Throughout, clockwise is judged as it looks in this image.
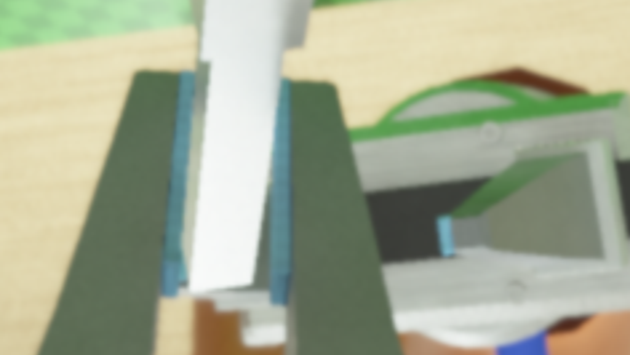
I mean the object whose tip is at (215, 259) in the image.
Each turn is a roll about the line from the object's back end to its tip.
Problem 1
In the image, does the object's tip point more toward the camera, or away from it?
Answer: away

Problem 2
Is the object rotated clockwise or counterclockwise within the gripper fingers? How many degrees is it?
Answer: 13 degrees counterclockwise
